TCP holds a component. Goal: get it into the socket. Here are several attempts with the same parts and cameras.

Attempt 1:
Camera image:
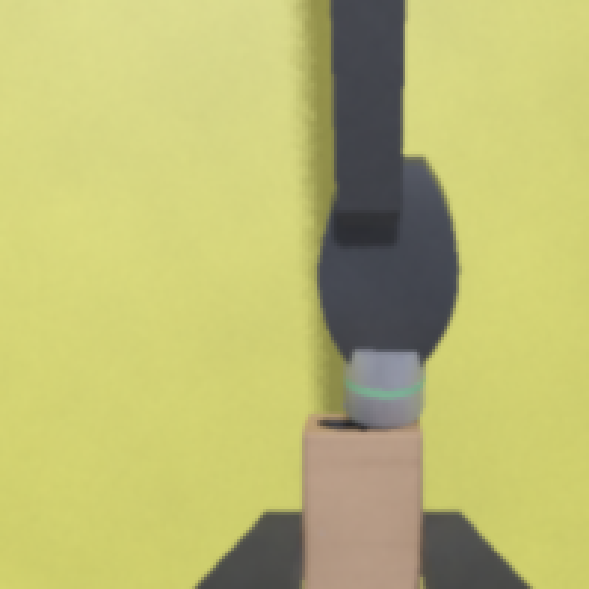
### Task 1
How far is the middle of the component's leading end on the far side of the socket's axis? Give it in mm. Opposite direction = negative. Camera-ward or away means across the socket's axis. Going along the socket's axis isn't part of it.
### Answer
0.0

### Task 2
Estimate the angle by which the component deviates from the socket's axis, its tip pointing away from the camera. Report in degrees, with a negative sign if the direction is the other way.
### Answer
17
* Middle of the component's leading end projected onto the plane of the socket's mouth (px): (383, 423)

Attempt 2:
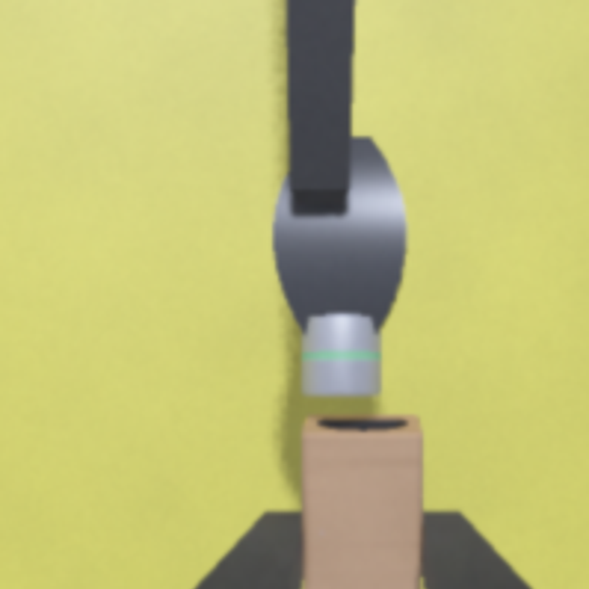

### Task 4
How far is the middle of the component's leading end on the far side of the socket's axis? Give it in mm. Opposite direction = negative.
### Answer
0.2

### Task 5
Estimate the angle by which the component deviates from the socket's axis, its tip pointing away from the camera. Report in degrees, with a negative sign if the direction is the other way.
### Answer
-10
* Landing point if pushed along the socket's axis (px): (341, 422)

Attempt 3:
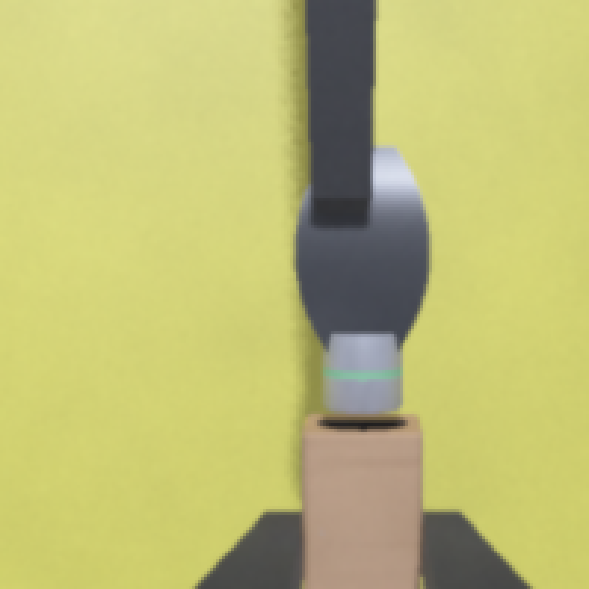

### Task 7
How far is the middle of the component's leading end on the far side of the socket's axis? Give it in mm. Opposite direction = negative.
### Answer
0.0

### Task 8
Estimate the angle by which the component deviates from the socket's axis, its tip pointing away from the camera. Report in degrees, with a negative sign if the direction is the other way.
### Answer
0
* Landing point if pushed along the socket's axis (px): (362, 423)

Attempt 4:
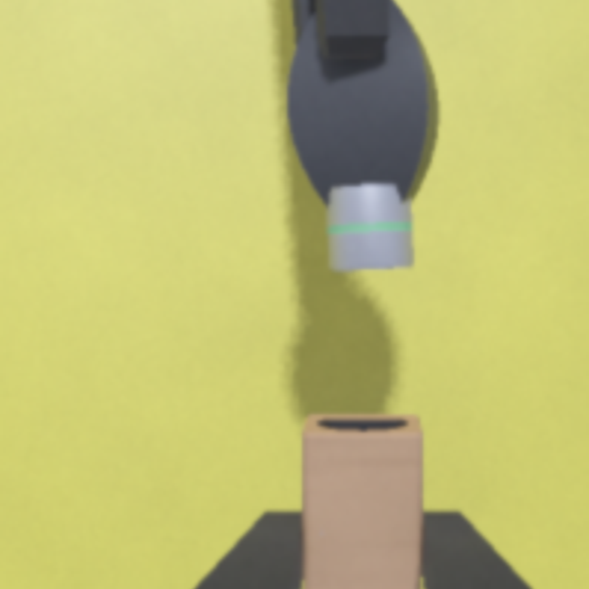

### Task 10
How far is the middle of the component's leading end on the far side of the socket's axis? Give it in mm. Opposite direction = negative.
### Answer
-7.1

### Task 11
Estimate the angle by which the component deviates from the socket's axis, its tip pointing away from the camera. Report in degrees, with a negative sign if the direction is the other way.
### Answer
-3
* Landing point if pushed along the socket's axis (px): (371, 433)

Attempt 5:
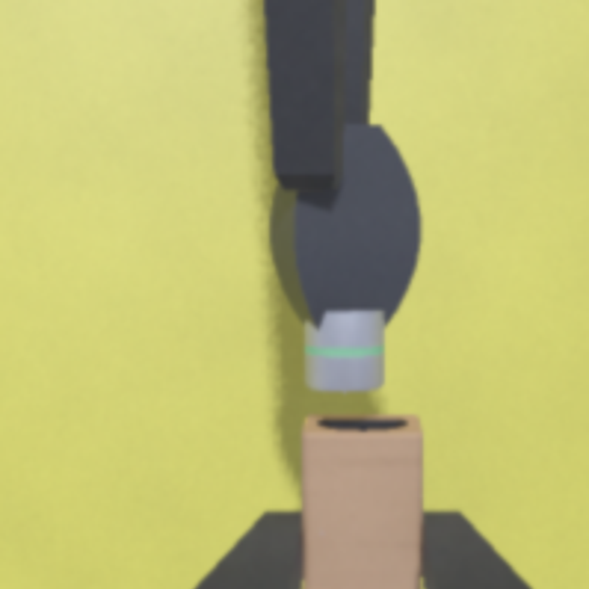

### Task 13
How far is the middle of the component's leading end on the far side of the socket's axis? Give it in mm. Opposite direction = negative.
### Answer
0.0

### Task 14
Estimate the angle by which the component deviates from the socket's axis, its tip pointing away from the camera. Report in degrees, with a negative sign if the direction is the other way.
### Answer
0
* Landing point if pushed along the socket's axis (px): (345, 423)

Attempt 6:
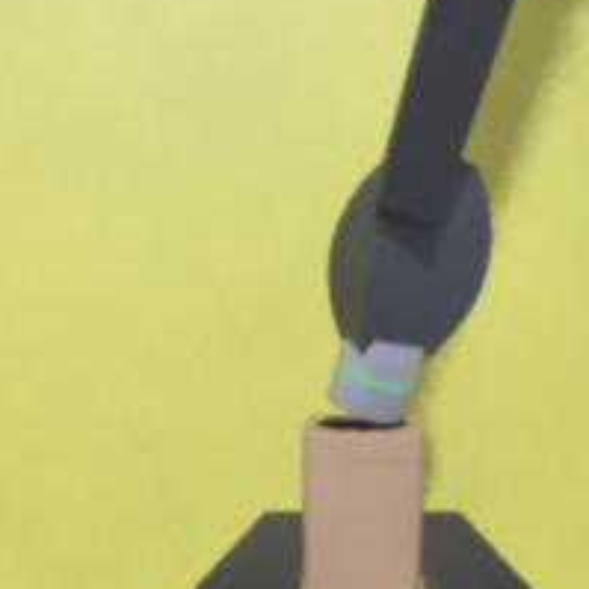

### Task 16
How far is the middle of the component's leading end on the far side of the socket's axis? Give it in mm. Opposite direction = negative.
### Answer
-2.9

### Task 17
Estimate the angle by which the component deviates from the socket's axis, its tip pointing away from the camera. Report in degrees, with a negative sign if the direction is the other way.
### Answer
8
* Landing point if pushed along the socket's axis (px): (364, 427)

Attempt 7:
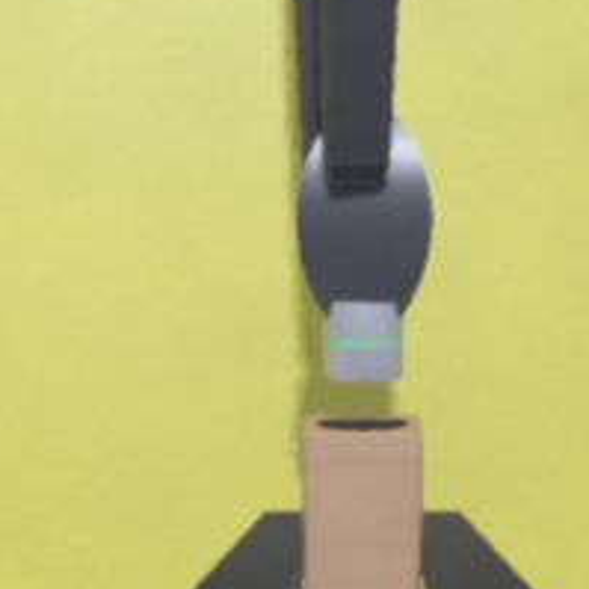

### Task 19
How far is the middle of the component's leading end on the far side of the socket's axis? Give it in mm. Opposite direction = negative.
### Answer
0.0

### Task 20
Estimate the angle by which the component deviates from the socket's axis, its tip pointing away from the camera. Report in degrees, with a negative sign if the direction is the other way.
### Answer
0
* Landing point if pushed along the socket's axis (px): (363, 423)

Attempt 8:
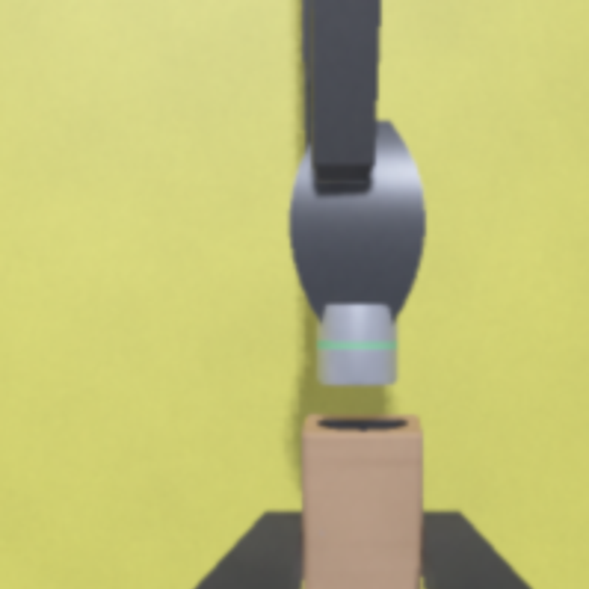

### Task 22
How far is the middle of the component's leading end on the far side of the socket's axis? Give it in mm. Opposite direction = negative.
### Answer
-1.3

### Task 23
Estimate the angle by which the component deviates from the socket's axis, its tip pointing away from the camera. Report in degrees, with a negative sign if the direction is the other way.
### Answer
-5
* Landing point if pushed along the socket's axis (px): (357, 424)
